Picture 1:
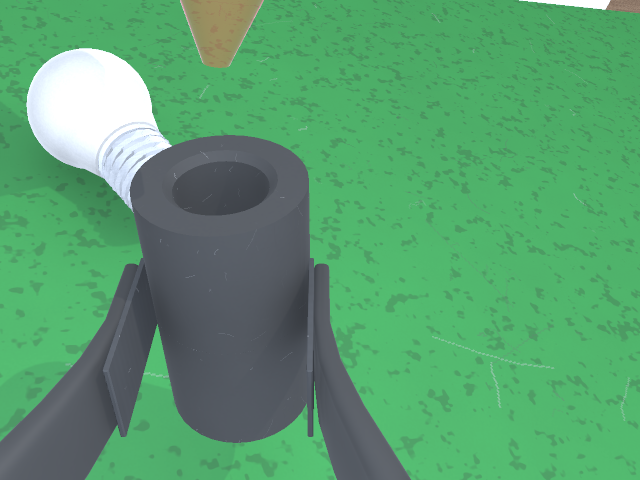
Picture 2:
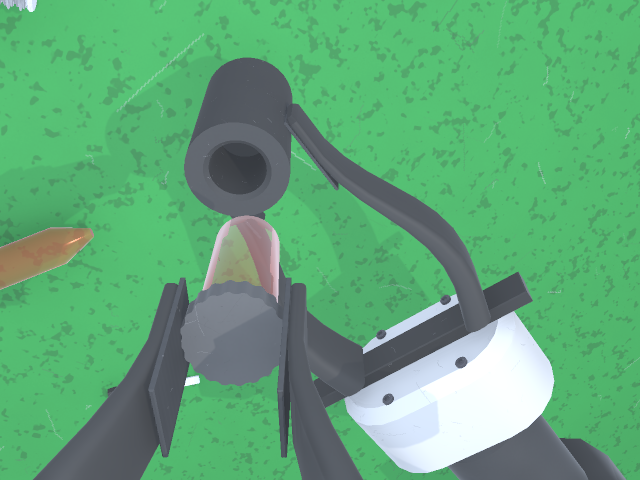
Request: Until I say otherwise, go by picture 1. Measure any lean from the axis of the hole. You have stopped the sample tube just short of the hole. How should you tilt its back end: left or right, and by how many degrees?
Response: Left, 9°

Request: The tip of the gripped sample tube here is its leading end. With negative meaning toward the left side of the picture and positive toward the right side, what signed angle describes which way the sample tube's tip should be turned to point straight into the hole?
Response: +9°

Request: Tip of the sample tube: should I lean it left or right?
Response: Right.

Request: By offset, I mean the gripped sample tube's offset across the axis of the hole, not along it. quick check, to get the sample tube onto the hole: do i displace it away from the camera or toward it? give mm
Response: away from the camera, 6.6 mm

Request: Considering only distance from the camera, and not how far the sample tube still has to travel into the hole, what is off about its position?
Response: It is too close to the camera

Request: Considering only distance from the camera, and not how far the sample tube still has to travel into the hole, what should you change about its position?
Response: Move it farther from the camera

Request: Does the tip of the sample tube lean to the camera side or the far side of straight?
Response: It leans to the camera side, by 7°.

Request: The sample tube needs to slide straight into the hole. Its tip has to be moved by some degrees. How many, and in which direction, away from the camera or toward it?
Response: 7 degrees, away from the camera.

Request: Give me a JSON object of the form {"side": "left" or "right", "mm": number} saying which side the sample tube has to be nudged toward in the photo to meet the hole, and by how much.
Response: {"side": "left", "mm": 1.5}

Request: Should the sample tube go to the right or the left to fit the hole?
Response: It should go to the left.

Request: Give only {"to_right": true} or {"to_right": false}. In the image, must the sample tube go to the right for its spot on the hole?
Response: {"to_right": false}
